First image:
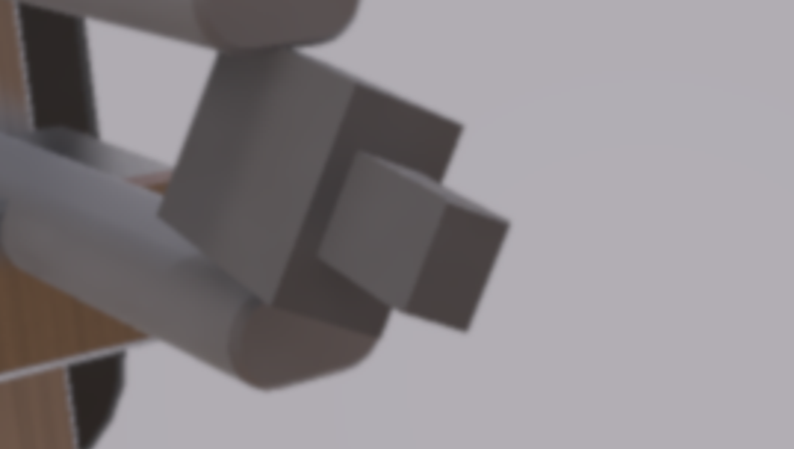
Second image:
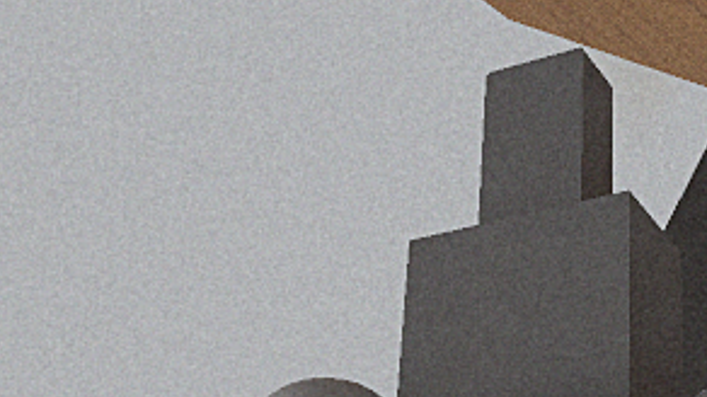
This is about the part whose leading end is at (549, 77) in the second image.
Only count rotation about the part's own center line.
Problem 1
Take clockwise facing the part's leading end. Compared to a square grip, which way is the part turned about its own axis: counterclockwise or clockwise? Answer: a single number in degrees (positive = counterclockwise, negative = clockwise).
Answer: -27
